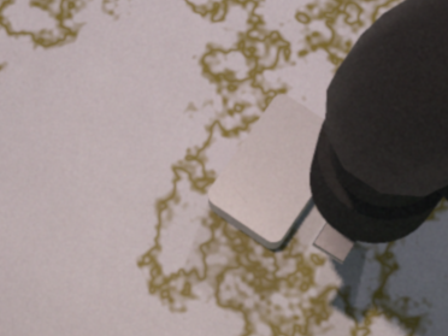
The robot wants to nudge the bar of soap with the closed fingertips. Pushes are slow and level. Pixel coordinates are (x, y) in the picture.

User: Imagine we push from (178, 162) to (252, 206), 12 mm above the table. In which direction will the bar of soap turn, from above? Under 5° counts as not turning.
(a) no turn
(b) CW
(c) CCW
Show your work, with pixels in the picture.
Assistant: In the picture, it goes mostly right.
The center of mass is at (277, 171).
The push's line passes below the center of mass.
Pushing right, below the center of mass, turns it counterclockwise.
Answer: c
